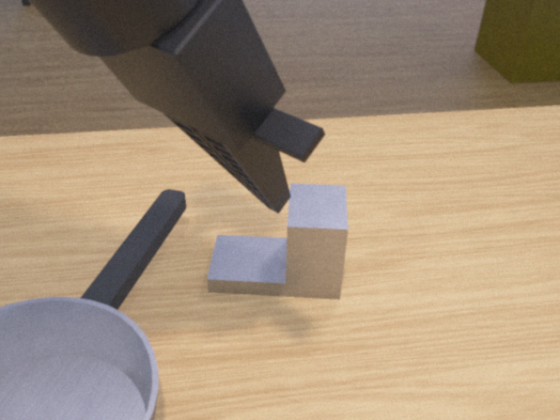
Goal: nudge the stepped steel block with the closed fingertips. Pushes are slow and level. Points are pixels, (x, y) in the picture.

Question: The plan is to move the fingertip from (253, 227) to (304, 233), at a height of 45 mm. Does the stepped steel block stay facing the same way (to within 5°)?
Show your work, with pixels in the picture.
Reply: In the picture, it goes mostly right.
The center of mass is at (299, 246). Projected to the push's height, it's at (300, 232).
The push's line passes through the center of mass.
Pushing right, through the center of mass, slides it with almost no turn.
Answer: Yes
